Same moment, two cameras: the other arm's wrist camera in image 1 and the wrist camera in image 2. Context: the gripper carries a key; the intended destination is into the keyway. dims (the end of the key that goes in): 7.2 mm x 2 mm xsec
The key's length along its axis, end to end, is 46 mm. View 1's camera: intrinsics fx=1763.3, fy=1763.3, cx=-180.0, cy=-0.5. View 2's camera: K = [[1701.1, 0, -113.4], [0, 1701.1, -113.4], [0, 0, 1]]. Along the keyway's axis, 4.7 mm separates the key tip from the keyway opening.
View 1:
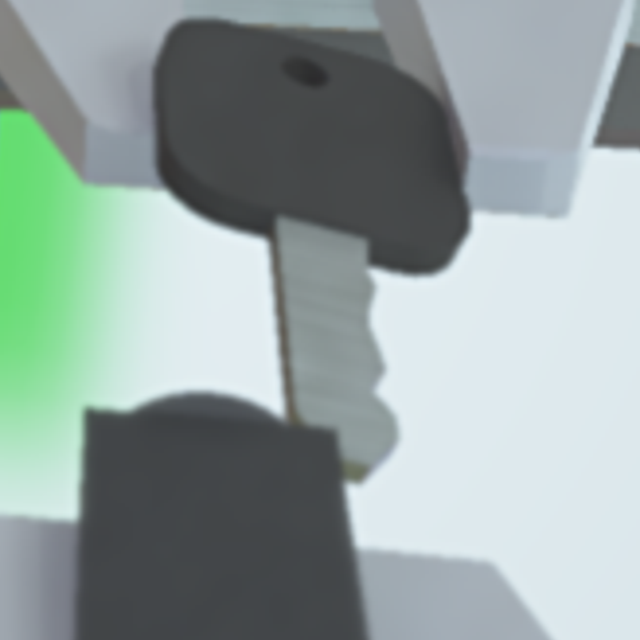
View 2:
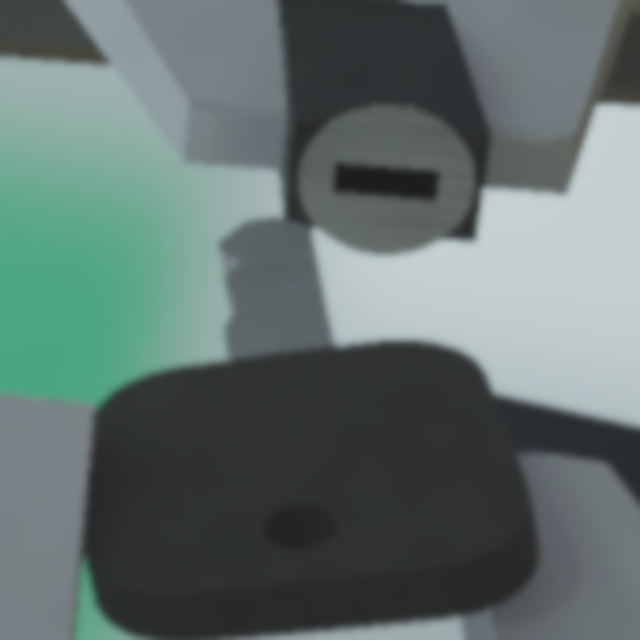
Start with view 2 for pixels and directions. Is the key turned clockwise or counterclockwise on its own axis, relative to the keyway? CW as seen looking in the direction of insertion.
counterclockwise
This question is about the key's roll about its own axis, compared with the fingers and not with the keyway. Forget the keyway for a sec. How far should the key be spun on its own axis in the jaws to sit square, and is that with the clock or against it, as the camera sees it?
15 degrees with the clock
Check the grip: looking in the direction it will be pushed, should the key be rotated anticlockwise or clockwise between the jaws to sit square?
It should be rotated clockwise between the jaws.
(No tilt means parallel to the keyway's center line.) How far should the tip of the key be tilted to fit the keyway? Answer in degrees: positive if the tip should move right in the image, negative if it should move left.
+2°
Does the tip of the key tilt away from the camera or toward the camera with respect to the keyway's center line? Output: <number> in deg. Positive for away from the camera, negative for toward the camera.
7
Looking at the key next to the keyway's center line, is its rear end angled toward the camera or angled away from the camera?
toward
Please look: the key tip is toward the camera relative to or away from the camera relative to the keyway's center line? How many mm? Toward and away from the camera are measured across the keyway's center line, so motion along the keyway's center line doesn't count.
0 mm
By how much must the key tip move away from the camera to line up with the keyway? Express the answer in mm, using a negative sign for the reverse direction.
0
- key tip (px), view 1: [350, 472]
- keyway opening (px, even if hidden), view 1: [202, 479]
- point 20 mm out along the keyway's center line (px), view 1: [193, 285]
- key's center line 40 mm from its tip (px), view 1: [299, 93]
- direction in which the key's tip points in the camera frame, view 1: [-0.15, 0.54, -0.83]
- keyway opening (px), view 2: [385, 181]
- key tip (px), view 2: [262, 230]
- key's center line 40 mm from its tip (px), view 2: [304, 539]
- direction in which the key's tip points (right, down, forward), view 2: [0.16, -0.22, 0.96]
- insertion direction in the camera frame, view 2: [0.17, -0.34, 0.93]
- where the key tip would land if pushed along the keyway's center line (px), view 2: [260, 198]
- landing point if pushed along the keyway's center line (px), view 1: [358, 525]
